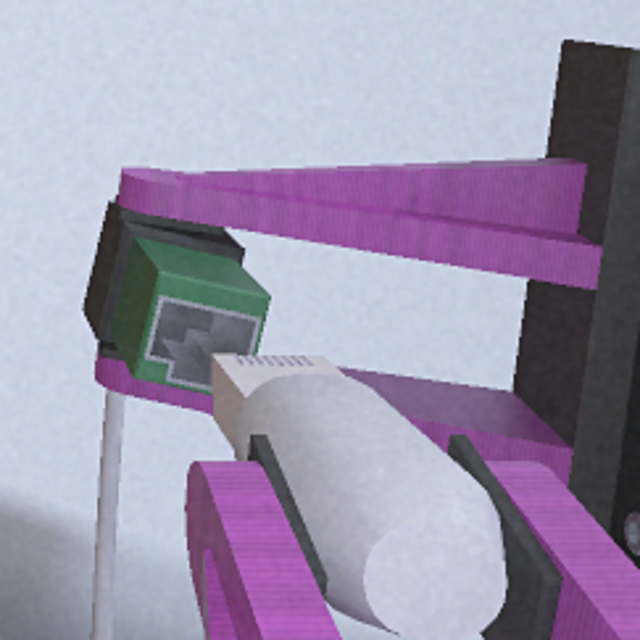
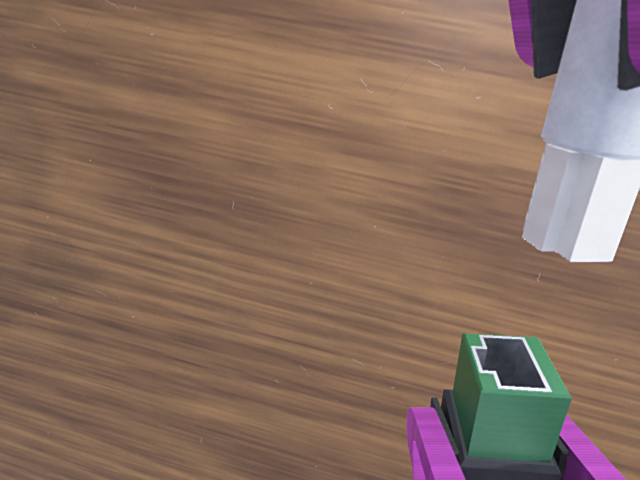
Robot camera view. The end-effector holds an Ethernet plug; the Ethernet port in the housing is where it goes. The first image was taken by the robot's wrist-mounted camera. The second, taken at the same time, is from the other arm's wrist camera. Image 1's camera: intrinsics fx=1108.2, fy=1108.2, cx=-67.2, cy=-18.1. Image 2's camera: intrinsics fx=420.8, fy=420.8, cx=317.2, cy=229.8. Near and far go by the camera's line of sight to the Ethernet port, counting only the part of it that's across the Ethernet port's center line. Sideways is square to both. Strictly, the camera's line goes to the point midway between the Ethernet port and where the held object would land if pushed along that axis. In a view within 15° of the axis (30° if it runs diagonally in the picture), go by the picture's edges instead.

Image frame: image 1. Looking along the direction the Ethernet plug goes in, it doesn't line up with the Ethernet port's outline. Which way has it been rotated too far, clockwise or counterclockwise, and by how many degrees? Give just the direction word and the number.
counterclockwise 13

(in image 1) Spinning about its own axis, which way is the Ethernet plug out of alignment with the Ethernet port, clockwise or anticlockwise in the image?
It's out anticlockwise.

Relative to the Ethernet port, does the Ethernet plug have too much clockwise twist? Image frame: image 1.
No.

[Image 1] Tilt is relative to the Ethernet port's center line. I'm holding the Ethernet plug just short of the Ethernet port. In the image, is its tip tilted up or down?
Down

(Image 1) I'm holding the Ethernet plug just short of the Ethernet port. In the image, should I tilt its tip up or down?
Up

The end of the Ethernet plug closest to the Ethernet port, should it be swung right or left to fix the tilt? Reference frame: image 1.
It should be swung left.

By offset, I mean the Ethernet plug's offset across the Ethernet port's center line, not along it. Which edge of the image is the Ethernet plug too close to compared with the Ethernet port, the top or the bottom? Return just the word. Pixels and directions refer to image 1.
top
